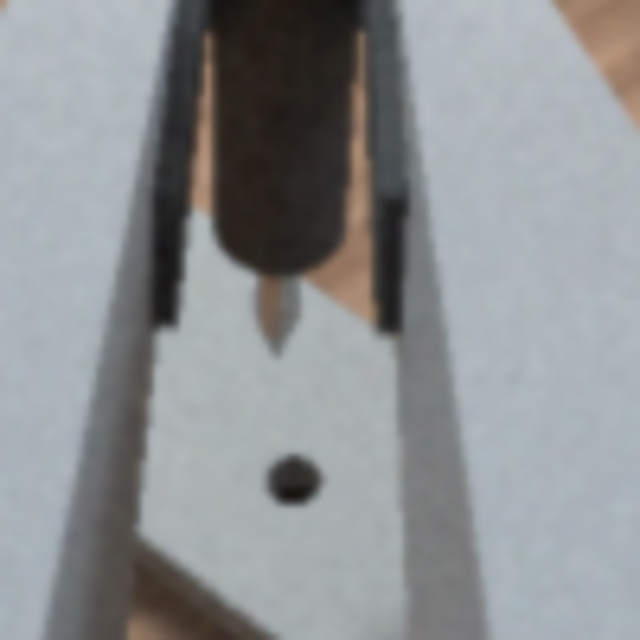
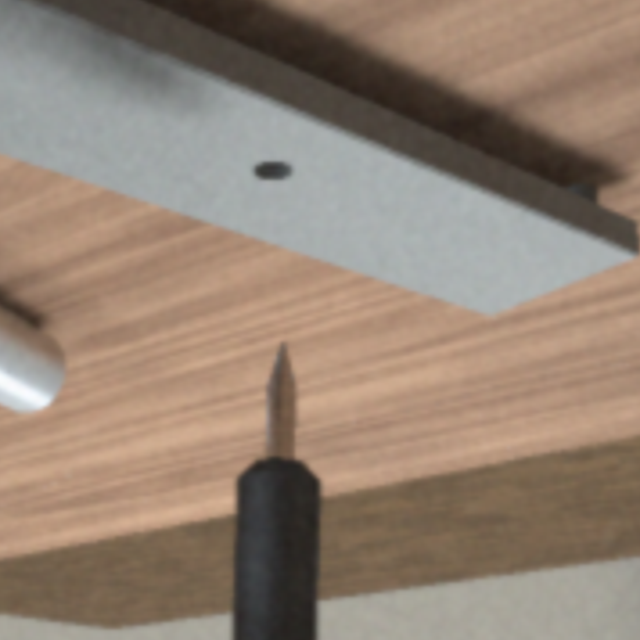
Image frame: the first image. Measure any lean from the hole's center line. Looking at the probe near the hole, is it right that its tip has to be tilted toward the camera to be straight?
No

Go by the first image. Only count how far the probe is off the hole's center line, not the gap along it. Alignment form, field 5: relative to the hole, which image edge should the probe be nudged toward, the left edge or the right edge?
Right edge

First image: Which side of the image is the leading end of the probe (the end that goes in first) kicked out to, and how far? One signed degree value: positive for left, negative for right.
3°

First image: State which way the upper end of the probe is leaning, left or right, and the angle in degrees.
Right, 3 degrees

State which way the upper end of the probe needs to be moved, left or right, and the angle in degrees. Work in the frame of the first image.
Left, 3 degrees
